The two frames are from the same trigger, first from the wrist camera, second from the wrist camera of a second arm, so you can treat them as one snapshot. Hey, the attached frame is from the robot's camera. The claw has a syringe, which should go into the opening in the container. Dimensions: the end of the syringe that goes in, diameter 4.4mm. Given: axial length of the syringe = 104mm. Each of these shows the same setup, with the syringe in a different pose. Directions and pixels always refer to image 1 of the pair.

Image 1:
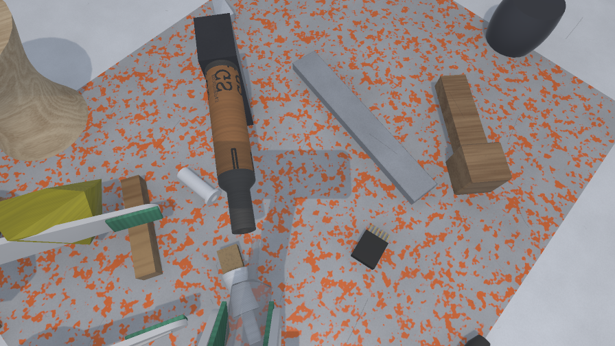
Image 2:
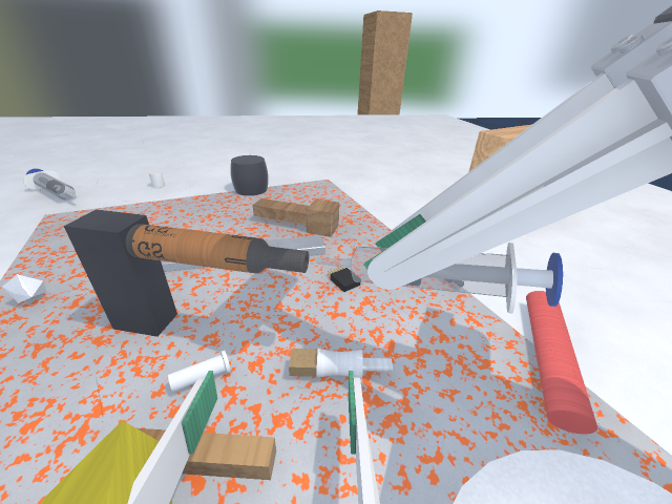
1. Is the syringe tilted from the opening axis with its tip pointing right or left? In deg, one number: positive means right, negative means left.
13
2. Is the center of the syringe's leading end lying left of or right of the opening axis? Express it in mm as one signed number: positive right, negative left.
5
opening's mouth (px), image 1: (244, 231)

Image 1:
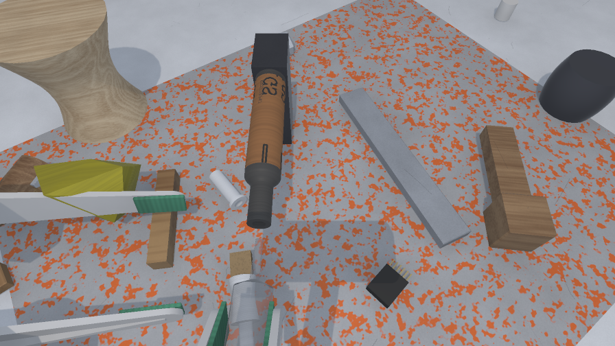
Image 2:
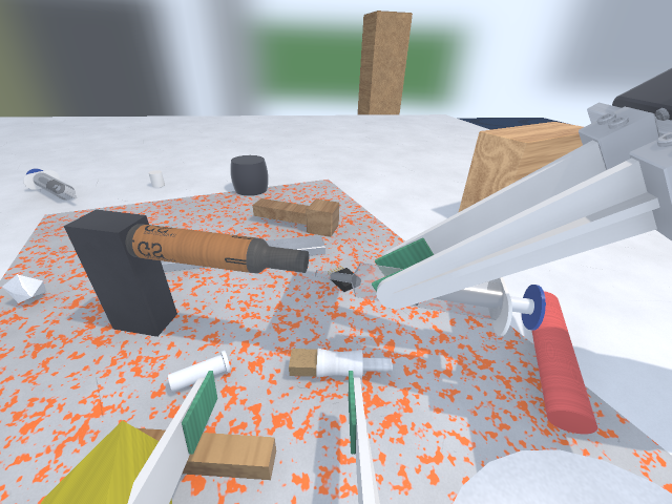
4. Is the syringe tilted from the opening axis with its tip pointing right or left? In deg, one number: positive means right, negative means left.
2
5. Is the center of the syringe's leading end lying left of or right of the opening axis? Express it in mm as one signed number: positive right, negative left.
1
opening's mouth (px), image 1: (258, 224)
